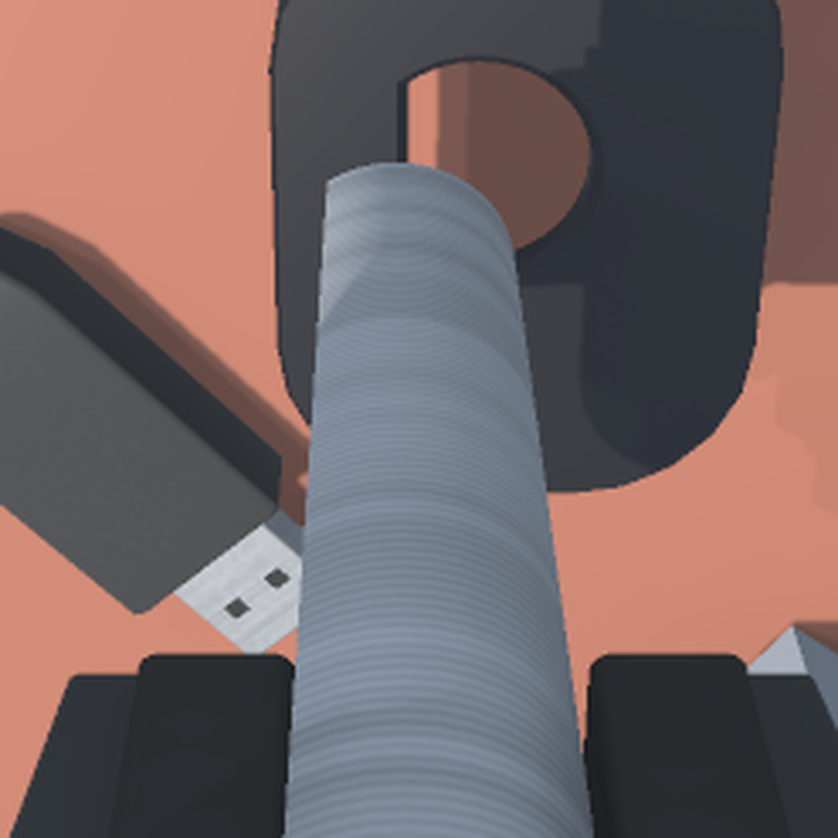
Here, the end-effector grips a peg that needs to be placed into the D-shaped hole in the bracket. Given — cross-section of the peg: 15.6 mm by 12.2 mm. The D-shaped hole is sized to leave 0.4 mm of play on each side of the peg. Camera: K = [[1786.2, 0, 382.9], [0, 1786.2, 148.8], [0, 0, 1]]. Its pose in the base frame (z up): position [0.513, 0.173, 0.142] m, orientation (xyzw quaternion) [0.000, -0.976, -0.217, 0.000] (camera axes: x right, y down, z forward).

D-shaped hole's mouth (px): [477, 173]
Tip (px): [396, 269]
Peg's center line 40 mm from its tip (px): [401, 695]
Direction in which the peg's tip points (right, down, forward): [0.00, -0.42, 0.91]
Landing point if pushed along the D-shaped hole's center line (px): [395, 197]
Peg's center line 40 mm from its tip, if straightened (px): [401, 694]
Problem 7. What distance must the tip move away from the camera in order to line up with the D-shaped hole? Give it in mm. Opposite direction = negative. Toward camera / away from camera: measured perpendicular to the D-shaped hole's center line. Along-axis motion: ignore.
-2
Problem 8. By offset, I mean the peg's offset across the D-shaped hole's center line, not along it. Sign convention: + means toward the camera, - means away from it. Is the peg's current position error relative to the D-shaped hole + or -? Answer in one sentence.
The error is -.
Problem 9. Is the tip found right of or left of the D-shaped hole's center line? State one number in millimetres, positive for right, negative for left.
-6
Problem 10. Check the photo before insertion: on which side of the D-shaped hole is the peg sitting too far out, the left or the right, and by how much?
The left, 6 mm
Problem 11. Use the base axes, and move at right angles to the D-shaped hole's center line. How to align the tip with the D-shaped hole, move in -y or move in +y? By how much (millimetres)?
-y, 2 mm
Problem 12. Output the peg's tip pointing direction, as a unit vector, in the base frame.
[0.00, 0.00, -1.00]
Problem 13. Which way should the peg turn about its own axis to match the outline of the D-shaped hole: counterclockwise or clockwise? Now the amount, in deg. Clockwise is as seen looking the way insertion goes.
0.0°
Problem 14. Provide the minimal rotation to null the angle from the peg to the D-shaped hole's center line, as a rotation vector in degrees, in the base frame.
[0, 0, 0]
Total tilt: 0.0°
